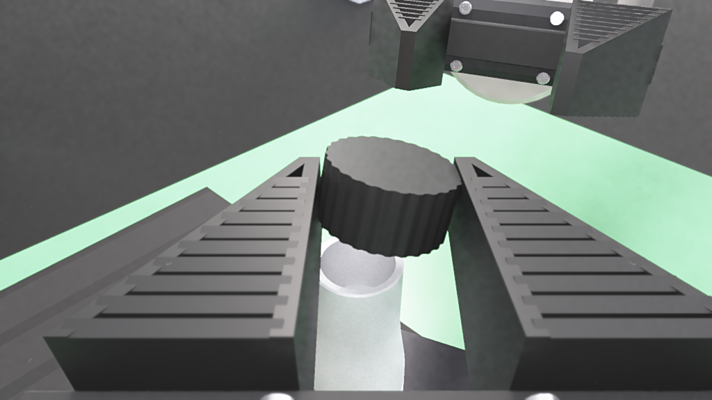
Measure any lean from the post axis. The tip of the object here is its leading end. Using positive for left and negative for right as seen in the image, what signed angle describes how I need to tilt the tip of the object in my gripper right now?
-10°

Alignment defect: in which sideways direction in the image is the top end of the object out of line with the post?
Right

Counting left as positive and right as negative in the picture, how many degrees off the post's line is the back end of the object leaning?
-10°

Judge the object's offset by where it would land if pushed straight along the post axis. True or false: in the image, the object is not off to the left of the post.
True

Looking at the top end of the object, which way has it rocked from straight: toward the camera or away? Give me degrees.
Away from the camera, 11°
